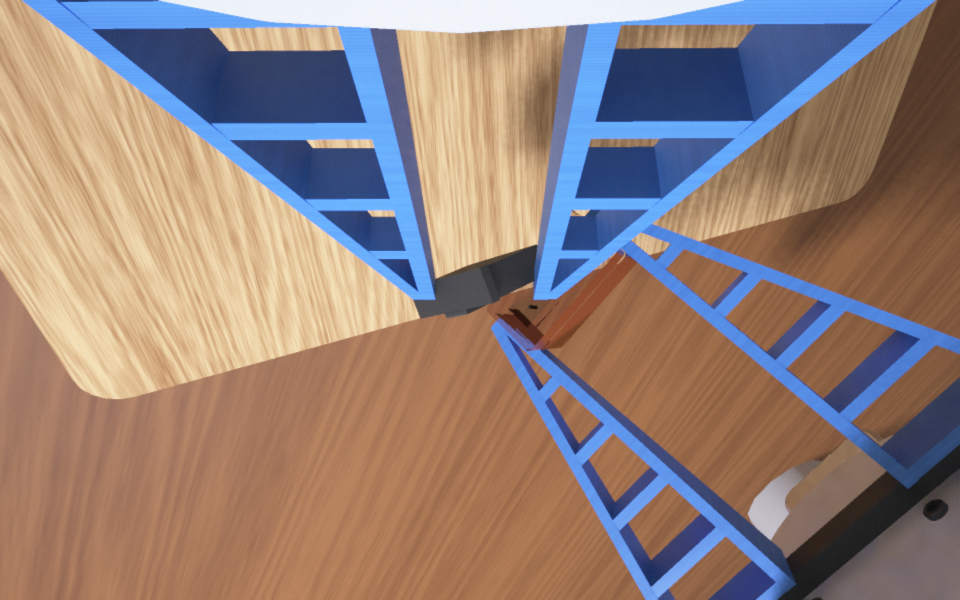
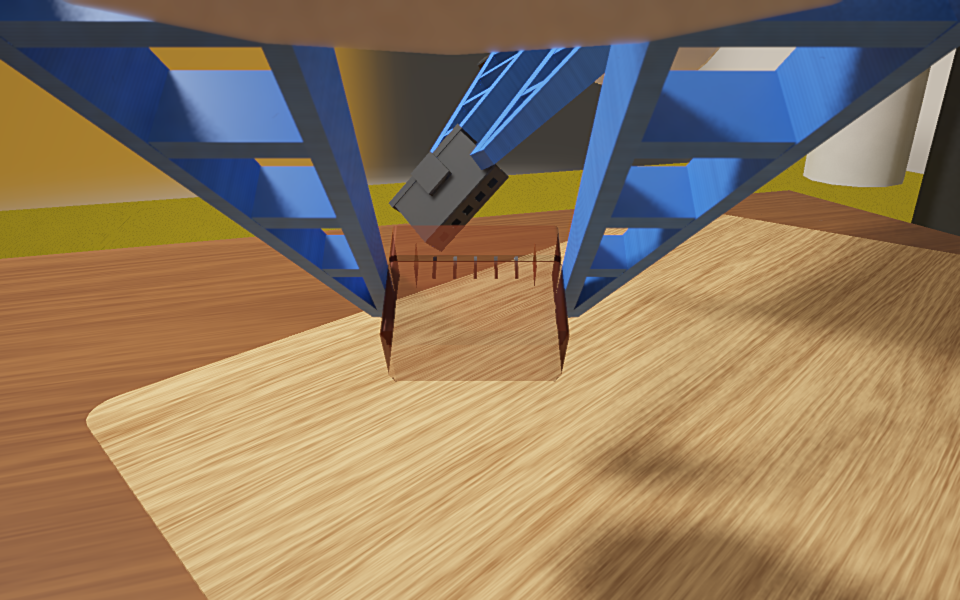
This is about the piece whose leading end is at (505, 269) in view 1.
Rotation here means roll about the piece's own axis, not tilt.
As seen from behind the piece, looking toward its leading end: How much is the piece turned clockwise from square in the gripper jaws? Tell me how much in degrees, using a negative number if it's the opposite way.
-29

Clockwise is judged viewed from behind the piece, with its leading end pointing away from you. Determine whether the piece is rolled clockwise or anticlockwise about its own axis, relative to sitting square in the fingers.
anticlockwise

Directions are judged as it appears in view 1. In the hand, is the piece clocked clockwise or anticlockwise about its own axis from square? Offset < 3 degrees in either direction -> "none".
anticlockwise

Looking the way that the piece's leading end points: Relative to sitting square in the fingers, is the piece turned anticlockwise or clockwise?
anticlockwise
